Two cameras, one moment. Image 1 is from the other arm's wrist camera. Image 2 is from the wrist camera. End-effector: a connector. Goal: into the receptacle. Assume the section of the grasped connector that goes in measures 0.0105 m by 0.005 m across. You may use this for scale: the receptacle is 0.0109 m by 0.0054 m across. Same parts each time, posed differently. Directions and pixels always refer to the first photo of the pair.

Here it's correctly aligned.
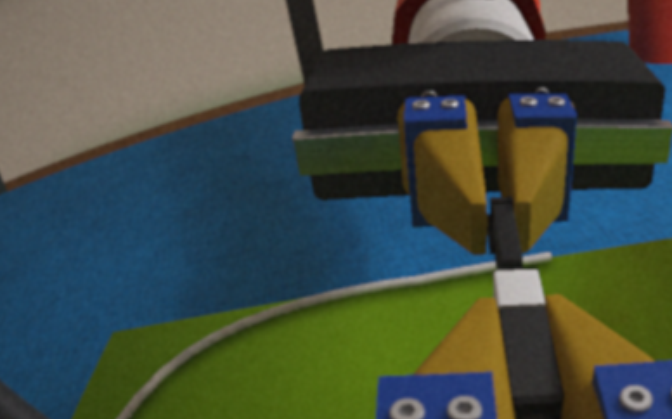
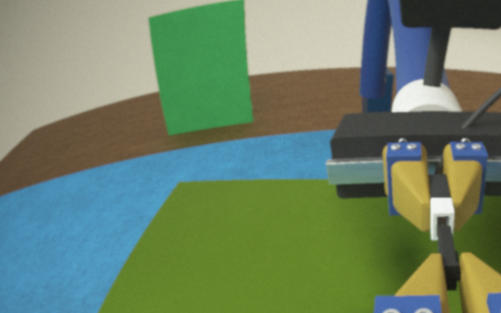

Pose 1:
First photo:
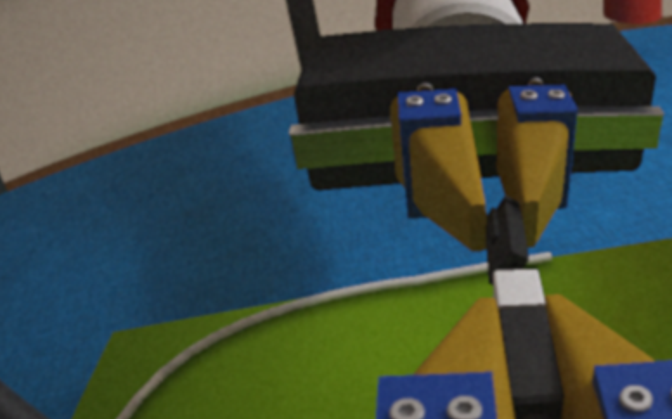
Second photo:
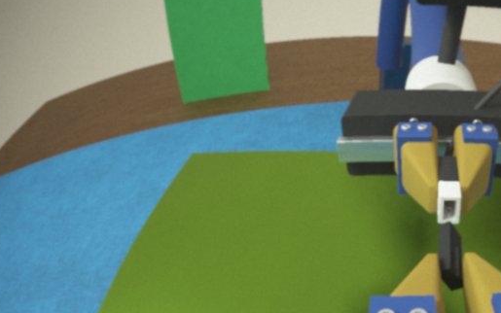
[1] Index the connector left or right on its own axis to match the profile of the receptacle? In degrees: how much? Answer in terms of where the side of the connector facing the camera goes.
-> left, 30 degrees
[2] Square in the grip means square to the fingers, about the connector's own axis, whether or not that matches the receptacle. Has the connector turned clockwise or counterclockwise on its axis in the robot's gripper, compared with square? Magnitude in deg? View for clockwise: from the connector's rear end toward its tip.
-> counterclockwise, 30 degrees
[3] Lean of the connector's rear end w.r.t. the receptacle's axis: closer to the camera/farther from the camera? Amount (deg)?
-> farther, 3 degrees
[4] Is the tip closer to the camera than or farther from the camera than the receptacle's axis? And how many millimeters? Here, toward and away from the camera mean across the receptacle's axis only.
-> farther, 2 mm
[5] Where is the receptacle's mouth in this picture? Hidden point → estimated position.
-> (514, 296)

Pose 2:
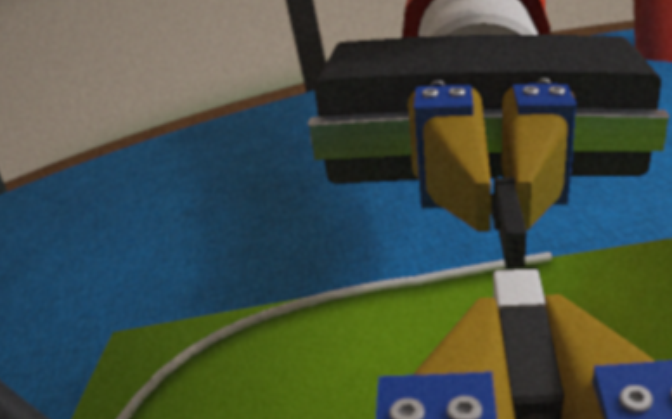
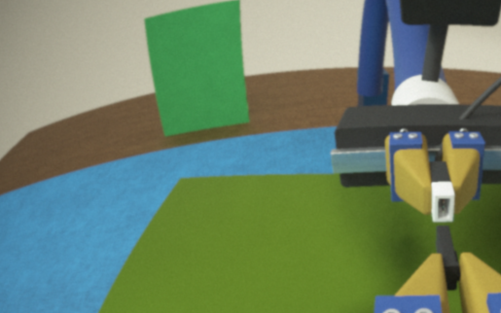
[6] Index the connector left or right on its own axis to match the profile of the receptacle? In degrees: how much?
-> 0 degrees
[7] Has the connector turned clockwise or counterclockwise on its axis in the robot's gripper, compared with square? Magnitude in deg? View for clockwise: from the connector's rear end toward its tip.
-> 0 degrees
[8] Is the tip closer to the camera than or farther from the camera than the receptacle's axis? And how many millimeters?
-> farther, 2 mm
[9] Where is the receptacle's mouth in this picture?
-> (514, 296)
